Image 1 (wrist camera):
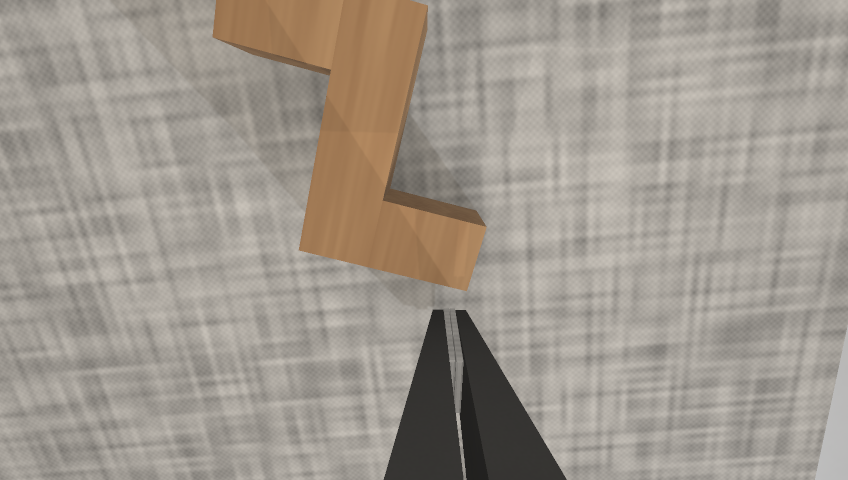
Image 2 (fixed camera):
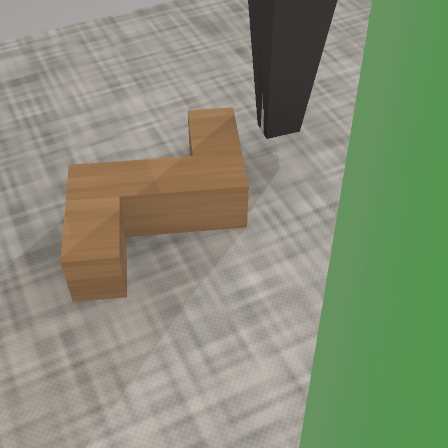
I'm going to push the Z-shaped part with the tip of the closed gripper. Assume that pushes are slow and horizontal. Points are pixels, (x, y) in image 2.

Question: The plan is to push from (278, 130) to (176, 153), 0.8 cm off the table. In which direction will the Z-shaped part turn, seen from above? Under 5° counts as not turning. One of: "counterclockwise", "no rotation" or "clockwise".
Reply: counterclockwise
